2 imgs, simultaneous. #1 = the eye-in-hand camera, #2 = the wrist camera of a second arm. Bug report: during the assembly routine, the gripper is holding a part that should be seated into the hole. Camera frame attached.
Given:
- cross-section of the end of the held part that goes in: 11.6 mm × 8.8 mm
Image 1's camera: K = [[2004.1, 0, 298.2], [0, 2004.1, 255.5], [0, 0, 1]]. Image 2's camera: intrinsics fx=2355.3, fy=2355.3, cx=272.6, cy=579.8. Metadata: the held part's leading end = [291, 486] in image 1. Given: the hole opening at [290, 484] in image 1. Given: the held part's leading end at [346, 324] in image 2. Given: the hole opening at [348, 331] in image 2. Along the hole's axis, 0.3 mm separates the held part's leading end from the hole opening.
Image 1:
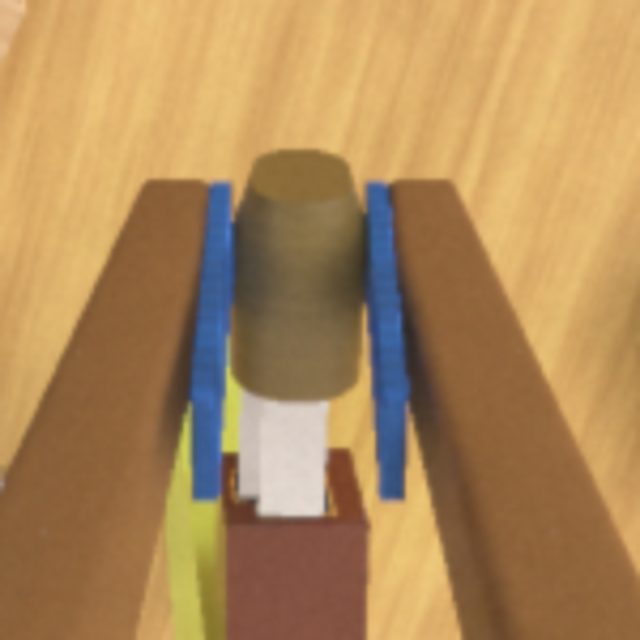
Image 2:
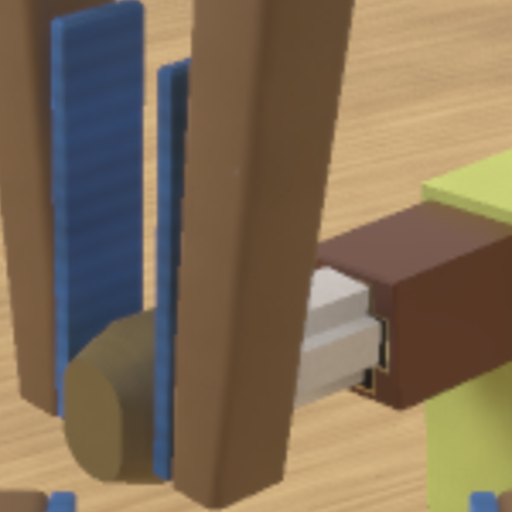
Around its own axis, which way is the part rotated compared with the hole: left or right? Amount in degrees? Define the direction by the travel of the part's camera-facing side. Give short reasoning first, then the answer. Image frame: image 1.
Across its tip, its midline runs from [249, 485] to [332, 488]
Matched to the hole, that would run from [249, 488] to [332, 485]
So it's rolled about 6° left
So: 6° left
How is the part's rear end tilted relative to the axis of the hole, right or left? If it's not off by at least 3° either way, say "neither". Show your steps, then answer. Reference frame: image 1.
Tip at [291, 486]
30 mm back along its center line: [299, 229]
If it were straight, that would be at [296, 226]
The difference has a component of 3.7 px right
At about 10.09 px/mm, that's 3.7 / 10.09 = 0.4 mm
Its rear end leans asin(0.4 / 30) = 1° that way, so its tip points left
So: neither
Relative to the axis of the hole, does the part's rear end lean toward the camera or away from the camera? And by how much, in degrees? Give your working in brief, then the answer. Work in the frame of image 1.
If it were straight, the part would be seen about 59° from end-on
It's seen about 57° from end-on
Its rear end leans 59 - 57 = 2° toward the camera, so its tip points away from the camera
So: 2° toward
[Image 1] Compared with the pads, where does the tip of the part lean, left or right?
left
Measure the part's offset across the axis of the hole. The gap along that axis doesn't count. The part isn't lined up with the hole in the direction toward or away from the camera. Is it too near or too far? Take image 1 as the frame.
Too near
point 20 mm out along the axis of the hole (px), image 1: [293, 315]
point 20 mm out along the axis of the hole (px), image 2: [213, 388]
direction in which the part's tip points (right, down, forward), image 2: [0.74, -0.34, 0.58]
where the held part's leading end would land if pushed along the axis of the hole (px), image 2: [348, 323]
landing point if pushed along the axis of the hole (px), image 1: [291, 489]
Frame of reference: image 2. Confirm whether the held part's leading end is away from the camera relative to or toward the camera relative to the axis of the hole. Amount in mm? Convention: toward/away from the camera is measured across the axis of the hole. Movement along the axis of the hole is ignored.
0.5 mm toward
